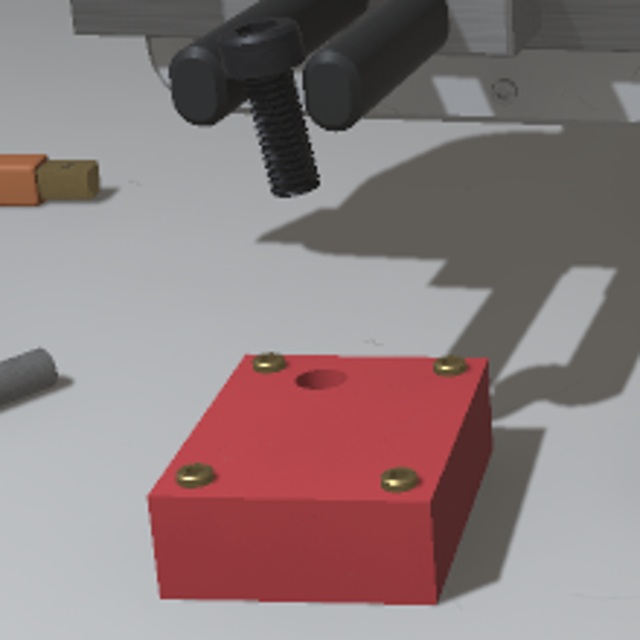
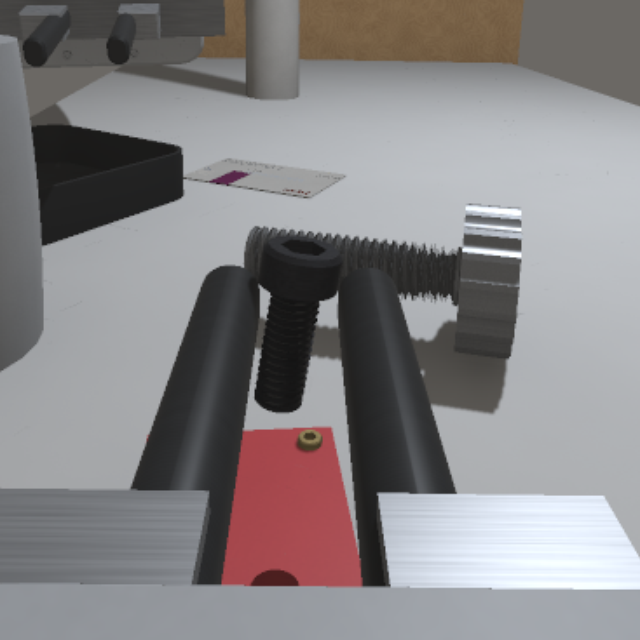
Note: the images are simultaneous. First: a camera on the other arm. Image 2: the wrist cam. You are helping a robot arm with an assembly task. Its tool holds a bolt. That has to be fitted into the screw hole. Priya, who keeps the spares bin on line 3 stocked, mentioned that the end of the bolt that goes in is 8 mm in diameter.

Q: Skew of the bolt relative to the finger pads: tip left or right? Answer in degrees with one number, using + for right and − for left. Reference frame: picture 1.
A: +8
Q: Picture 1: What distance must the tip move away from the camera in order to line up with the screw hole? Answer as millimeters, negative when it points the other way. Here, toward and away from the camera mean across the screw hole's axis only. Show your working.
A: Picture 1: tip at (296, 189), screw hole at (321, 379)
Picture 2: tip at (277, 400), screw hole at (274, 589)
Let g be the gap along the axis, d the offset away from picture 1's camera, and s the offset to the right in picture 1
s ≈ -1.3 mm
In picture 1 it looks 29.7 mm out along the axis: 0.92 g + 0.38 d = 29.7
In picture 2 it looks 25.9 mm out along the axis: 0.7 g - 0.68 d - 0.23 s = 25.9
Solving: g = 33.6 mm, d = -3.1 mm
Final answer: +3.1
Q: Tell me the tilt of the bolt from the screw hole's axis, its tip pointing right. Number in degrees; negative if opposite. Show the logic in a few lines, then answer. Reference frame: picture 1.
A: Tip at (296, 189)
20 mm back along its center line: (265, 65)
If it were straight, that would be at (285, 62)
The difference has a component of 19.9 px left
At about 6.73 px/mm, that's 19.9 / 6.73 = 3.0 mm
Its back end leans asin(3.0 / 20) = 9° that way, so its tip points right
Final answer: +9
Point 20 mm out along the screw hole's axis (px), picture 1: (311, 263)
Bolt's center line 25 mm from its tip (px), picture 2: (303, 252)
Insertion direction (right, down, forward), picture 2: [-0.02, 0.97, 0.25]
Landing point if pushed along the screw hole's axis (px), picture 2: (275, 572)
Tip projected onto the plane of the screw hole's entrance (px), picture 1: (313, 387)
